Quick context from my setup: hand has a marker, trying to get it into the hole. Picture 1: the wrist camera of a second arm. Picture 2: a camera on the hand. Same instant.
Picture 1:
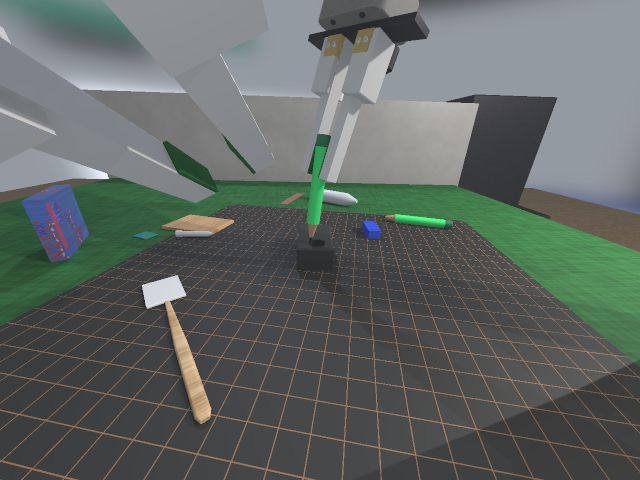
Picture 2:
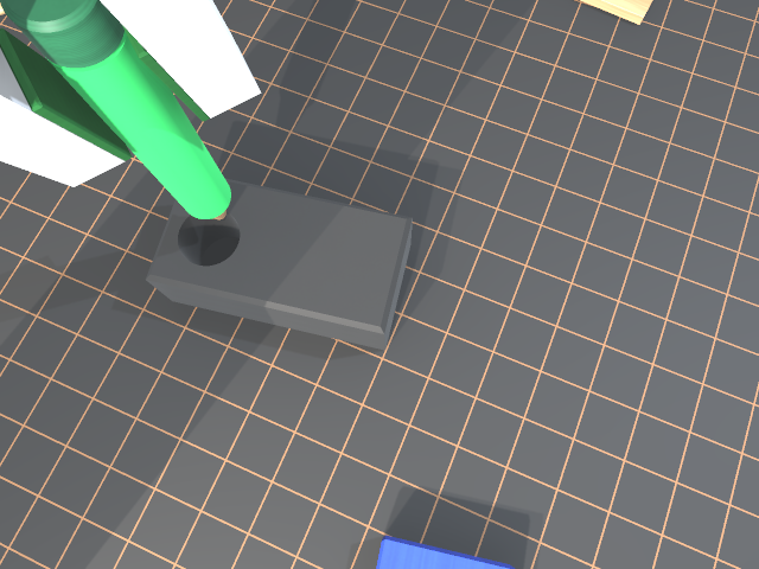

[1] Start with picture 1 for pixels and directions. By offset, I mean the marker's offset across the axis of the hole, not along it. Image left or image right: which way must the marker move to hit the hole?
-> Image right

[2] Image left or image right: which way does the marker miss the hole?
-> Image left

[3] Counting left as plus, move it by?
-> -7 mm

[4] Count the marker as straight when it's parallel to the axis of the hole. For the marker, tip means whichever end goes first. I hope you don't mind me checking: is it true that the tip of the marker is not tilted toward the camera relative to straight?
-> No

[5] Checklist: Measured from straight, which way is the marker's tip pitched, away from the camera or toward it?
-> The tip is pitched 5° toward the camera.

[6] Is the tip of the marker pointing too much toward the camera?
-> Yes

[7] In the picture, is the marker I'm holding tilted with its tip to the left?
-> Yes

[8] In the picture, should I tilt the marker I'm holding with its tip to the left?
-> No

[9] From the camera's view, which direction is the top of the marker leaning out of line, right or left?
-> Right

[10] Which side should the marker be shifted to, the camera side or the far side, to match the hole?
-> The camera side, 3 mm.

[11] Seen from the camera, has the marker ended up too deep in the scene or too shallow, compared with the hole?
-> Too deep

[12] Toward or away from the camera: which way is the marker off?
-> Away from the camera
